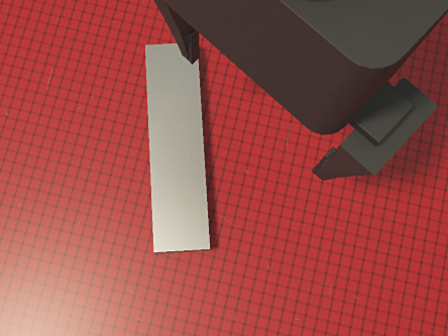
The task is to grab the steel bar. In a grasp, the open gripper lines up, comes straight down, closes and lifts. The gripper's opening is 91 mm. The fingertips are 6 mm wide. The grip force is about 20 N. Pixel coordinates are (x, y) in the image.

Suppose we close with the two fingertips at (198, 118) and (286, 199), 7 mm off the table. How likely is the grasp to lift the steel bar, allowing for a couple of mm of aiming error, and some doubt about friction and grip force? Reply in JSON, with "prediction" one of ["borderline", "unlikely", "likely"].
{"prediction": "unlikely"}
